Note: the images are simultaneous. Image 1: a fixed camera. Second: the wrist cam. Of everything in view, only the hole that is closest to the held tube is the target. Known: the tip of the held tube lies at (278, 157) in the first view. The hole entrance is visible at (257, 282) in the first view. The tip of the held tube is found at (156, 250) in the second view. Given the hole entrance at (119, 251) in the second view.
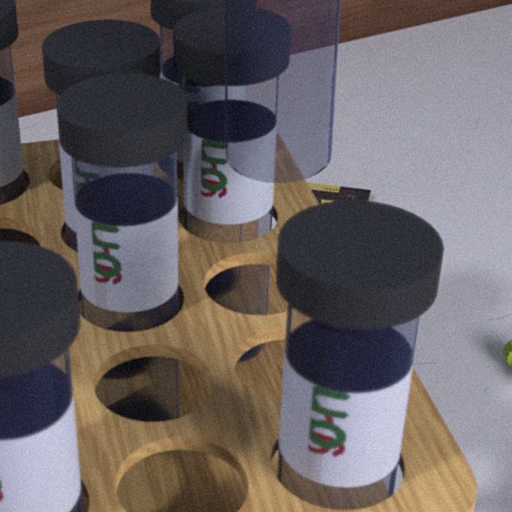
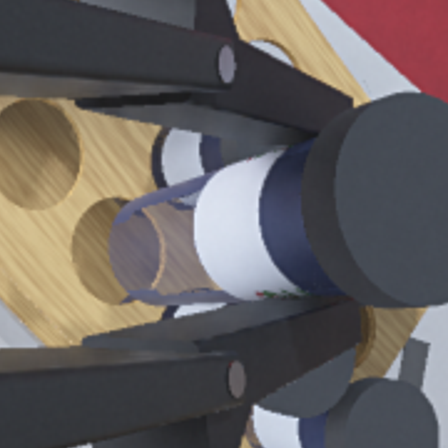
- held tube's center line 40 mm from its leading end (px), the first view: (281, 18)
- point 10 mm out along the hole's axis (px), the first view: (258, 254)
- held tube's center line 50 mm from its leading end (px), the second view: (241, 233)
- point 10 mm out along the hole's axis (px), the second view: (130, 250)
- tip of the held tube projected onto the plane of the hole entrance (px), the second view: (105, 252)
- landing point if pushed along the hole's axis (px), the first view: (271, 287)

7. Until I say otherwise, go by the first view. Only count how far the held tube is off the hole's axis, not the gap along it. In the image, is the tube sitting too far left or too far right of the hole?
Right

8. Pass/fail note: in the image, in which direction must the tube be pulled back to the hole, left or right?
Left

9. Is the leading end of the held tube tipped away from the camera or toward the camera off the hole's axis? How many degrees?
away, 3 deg

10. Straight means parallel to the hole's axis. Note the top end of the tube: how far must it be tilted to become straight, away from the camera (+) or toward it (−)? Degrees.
3°

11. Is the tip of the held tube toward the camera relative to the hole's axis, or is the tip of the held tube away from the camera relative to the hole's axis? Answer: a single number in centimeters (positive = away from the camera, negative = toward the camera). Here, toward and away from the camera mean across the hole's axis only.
-0.19

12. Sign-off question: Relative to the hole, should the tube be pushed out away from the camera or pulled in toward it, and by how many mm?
Out away from the camera, 1.9 mm

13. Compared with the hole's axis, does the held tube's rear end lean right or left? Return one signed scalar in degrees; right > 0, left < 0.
-1

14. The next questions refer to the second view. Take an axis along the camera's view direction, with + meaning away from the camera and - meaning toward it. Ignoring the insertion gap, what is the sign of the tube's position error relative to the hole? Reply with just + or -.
-
